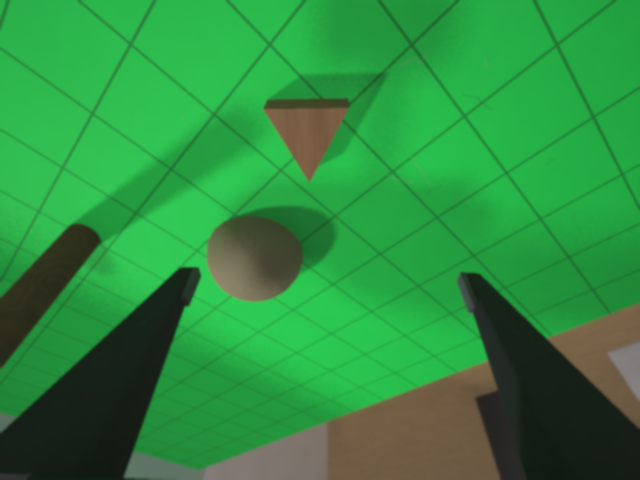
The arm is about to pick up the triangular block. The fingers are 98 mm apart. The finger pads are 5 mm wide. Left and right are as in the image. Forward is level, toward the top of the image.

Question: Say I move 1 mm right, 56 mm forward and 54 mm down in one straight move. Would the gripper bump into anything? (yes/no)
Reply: no

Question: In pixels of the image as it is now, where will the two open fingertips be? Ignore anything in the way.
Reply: (210, 74) and (459, 75)

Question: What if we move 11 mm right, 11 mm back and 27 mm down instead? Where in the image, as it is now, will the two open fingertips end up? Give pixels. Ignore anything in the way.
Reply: (245, 245) and (459, 249)

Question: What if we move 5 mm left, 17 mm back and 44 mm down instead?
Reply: (222, 232) and (415, 235)
